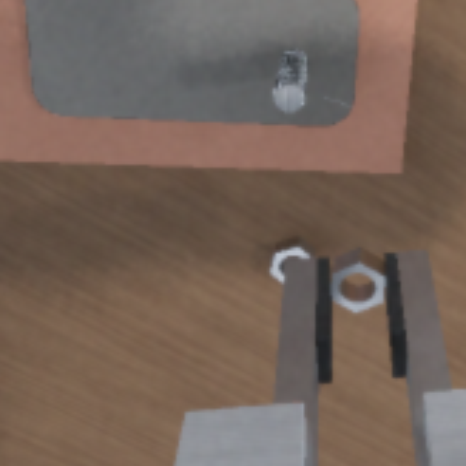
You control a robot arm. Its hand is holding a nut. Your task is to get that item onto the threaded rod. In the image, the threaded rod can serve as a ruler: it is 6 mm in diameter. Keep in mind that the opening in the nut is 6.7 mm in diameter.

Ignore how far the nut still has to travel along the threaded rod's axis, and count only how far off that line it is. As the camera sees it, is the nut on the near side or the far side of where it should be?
the far side
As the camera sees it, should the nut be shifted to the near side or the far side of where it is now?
the near side
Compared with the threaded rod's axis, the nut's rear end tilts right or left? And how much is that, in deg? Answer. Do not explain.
left, 4.0 degrees
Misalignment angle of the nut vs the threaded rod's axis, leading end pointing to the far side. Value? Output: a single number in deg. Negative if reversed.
-1.7
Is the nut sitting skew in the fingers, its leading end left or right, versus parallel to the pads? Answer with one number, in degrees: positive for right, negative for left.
+4.0
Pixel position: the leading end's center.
[358, 270]
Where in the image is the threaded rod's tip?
[289, 99]
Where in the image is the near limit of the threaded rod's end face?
[289, 84]
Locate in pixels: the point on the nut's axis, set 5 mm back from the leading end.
[357, 287]
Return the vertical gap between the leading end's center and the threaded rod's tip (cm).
1.08 cm
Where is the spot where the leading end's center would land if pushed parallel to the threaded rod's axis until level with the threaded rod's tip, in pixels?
[357, 238]
